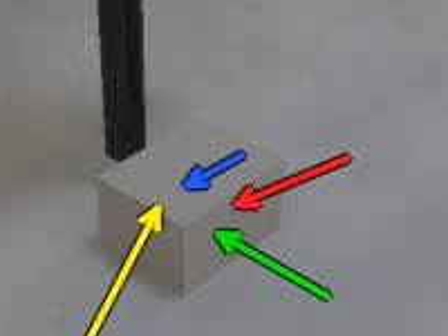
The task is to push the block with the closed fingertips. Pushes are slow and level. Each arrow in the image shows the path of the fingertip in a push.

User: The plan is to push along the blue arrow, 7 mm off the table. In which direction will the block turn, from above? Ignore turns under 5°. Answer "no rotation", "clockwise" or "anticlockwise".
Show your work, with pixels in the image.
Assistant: The push goes from [242, 155] to [187, 185].
In the image, it goes mostly left.
The center of mass is at [191, 203]. Projected to the push's height, it's at [191, 220].
The push's line passes above the center of mass.
Pushing left, above the center of mass, turns it counterclockwise.
Answer: anticlockwise
